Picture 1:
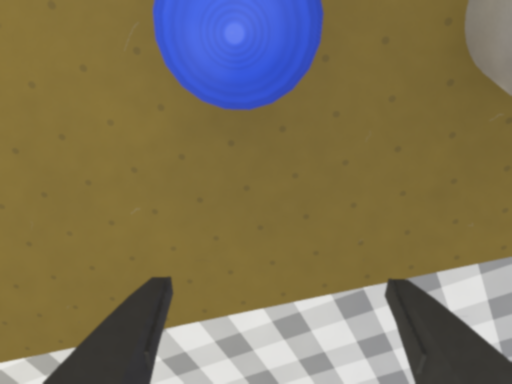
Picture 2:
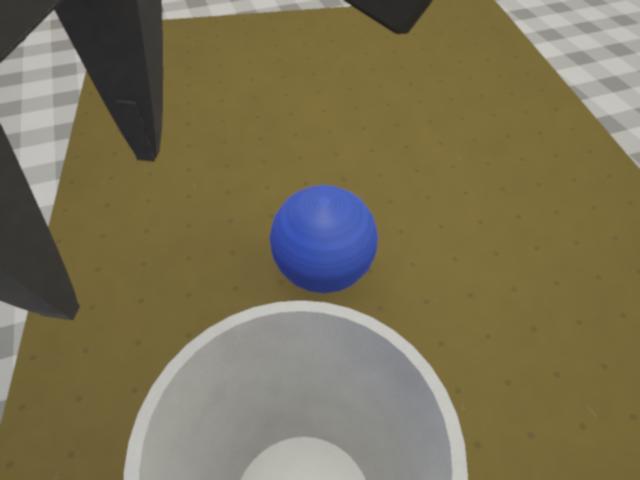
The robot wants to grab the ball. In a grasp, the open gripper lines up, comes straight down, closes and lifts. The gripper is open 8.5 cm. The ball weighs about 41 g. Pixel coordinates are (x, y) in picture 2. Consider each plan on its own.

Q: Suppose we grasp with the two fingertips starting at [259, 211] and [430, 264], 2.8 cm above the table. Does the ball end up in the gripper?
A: Yes

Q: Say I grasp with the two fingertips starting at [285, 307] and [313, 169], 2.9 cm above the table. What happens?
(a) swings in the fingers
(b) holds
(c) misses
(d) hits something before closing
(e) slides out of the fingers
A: b

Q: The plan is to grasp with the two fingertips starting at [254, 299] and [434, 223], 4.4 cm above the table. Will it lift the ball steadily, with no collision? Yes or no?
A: No
